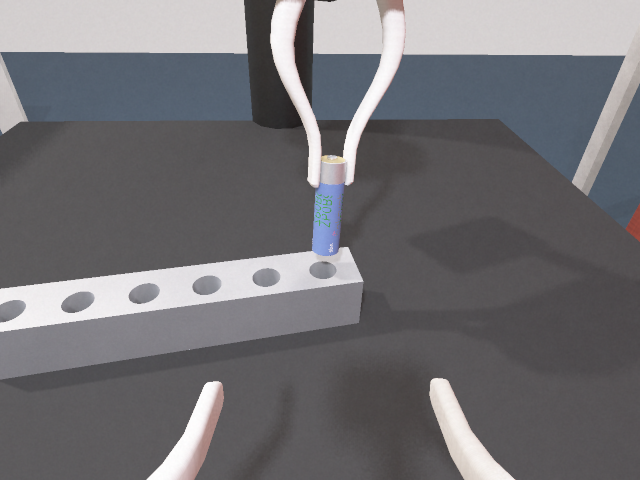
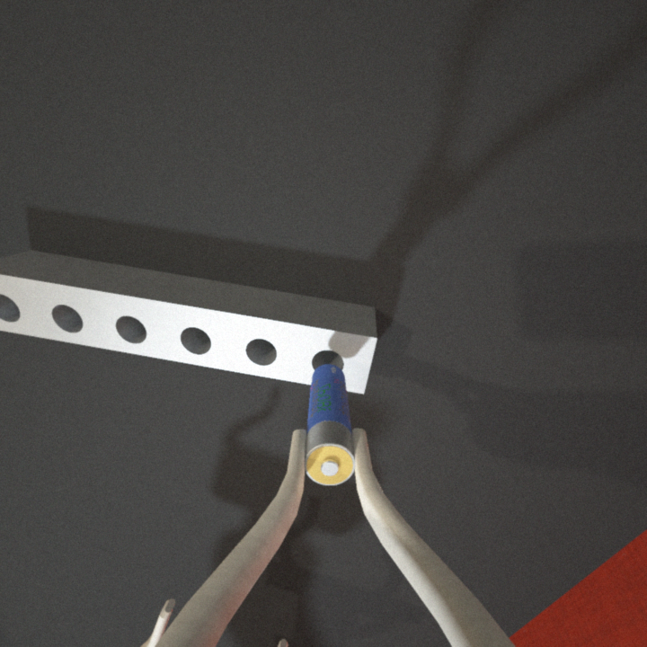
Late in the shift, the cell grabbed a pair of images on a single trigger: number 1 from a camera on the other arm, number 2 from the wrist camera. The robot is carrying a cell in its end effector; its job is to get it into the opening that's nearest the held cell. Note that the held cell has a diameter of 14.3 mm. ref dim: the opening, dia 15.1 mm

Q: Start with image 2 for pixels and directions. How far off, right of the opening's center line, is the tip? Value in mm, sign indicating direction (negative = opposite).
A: 1
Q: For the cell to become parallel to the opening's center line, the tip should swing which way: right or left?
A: Right
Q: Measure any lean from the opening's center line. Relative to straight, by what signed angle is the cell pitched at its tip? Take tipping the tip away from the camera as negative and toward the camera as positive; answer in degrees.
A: -10°
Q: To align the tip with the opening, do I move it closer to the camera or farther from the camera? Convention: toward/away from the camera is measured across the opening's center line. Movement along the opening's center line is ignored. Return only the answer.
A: Farther
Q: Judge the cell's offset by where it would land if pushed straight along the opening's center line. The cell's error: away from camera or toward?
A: Toward the camera.
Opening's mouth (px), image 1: [322, 269]
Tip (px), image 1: [325, 250]
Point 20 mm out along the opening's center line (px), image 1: [323, 240]
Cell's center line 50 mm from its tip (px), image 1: [332, 159]
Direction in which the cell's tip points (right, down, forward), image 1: [-0.06, 0.90, 0.43]
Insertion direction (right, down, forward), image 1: [-0.02, 0.81, 0.59]
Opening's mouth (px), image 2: [327, 363]
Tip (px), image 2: [328, 379]
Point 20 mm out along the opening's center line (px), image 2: [322, 391]
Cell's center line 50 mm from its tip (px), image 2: [329, 465]
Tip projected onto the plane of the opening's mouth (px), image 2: [330, 362]
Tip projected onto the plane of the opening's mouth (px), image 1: [324, 268]
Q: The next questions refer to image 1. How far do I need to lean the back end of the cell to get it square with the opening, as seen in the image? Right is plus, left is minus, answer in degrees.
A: -2°
